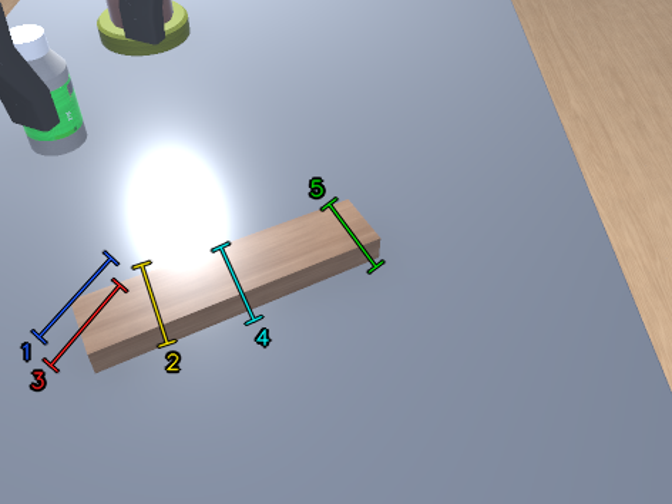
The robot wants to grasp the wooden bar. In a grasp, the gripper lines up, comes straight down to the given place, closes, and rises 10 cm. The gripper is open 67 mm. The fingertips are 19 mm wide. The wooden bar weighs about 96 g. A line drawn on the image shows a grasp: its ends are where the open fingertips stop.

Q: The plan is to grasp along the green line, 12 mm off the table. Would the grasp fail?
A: No.
